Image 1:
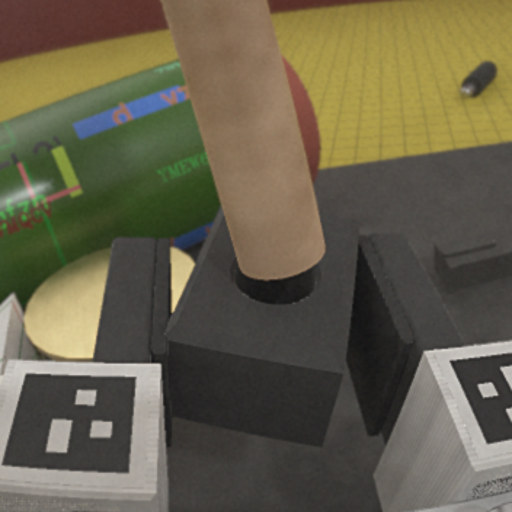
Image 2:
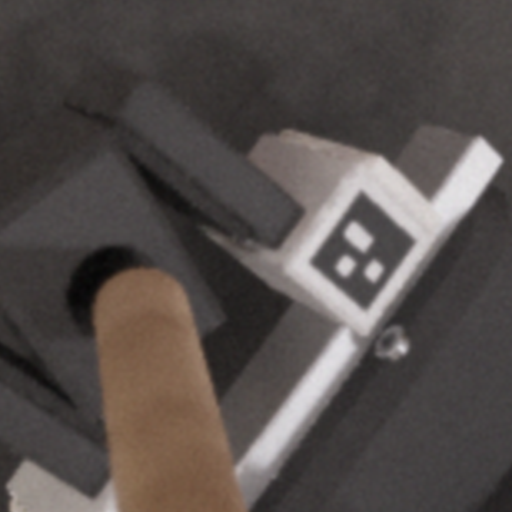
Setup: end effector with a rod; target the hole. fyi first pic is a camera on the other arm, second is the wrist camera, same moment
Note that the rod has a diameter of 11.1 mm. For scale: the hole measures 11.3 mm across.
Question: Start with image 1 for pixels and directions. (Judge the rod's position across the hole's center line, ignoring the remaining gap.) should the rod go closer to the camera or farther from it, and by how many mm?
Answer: farther from the camera, 2.0 mm
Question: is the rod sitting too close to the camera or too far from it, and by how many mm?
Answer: too close to the camera, 2.0 mm
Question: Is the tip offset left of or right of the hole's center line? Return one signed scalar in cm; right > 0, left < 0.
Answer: +0.06
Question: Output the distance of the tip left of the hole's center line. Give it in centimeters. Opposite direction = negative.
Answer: -0.06
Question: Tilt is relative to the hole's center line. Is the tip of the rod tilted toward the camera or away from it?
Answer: toward
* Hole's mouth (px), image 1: (276, 272)
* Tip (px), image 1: (282, 255)
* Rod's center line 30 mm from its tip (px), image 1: (218, 16)
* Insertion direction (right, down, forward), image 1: [0.03, 0.83, 0.55]
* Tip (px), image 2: (141, 312)
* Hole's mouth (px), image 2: (112, 292)
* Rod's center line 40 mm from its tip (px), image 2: (175, 485)
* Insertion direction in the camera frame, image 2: [-0.35, -0.40, 0.85]
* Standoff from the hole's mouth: 0.47 cm
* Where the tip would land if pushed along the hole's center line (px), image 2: (125, 300)
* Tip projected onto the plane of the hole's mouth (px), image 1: (279, 282)
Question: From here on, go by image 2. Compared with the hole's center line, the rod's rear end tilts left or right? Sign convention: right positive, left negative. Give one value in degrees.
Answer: -19
